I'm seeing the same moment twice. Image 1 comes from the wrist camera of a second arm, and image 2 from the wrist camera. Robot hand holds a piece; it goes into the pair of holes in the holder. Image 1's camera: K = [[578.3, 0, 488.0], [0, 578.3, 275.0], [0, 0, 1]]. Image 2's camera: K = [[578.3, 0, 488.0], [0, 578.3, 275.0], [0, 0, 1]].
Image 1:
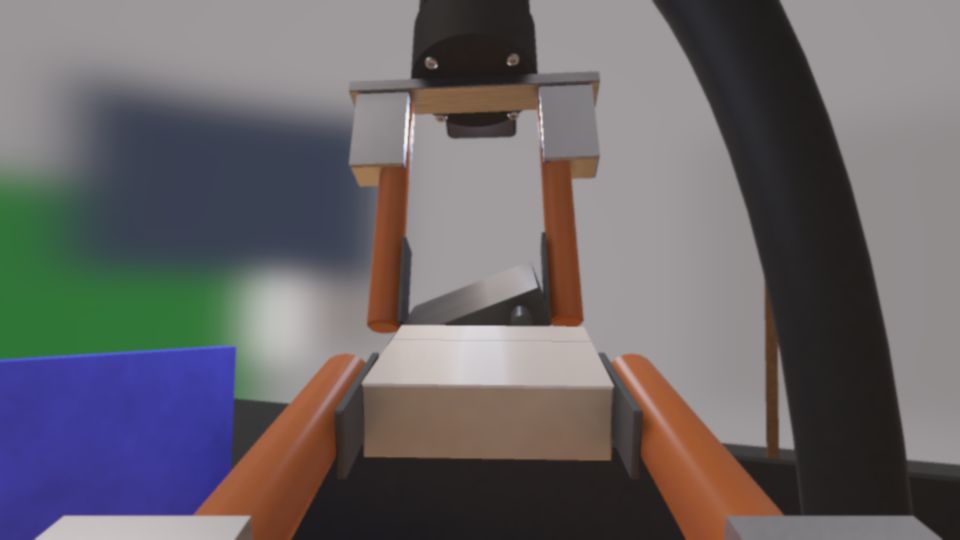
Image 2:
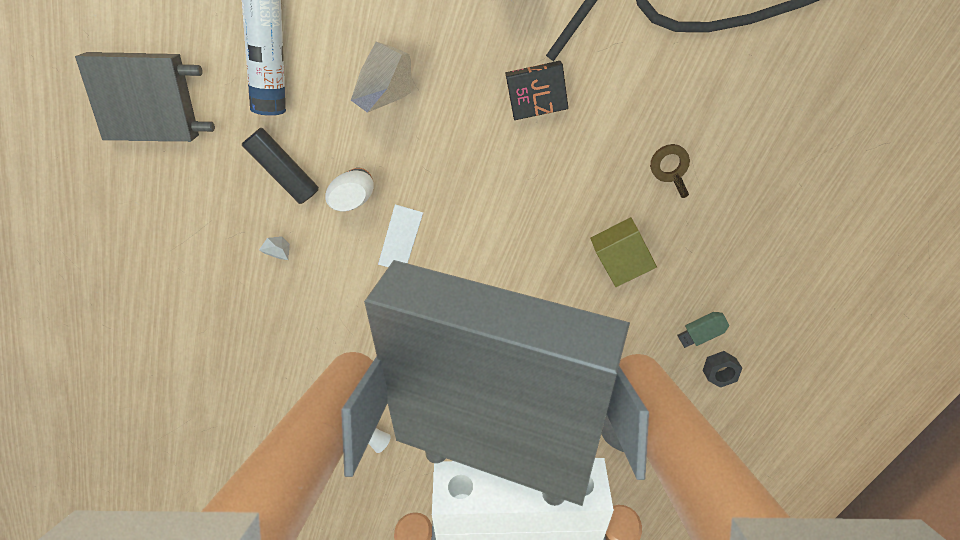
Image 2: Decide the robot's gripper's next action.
Roll the piece 21.8° anticlockwise, as seen from its back end. Move the piece 7.8 mm to the right. Then push it straight in.
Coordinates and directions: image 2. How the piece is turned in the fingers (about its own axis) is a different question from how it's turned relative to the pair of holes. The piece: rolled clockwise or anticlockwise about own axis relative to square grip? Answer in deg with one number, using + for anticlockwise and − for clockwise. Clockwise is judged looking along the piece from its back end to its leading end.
-19.7
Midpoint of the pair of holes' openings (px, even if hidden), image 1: x=492, y=353
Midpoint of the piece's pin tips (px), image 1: x=466, y=347
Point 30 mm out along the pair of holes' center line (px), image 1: x=494, y=325
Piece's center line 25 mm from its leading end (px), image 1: x=471, y=325
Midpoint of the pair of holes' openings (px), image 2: x=521, y=485
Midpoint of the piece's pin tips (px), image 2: x=493, y=474
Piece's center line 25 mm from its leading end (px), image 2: x=494, y=427
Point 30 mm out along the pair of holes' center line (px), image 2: x=525, y=431
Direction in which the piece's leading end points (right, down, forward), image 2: [0.00, 0.71, 0.71]
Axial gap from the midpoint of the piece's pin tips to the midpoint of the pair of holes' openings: 6.7 mm
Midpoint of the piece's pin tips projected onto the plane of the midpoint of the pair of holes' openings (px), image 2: x=493, y=484
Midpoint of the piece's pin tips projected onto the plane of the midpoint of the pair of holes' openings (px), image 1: x=464, y=354
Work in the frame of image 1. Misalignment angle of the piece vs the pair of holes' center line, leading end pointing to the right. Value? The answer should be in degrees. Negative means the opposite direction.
0.0
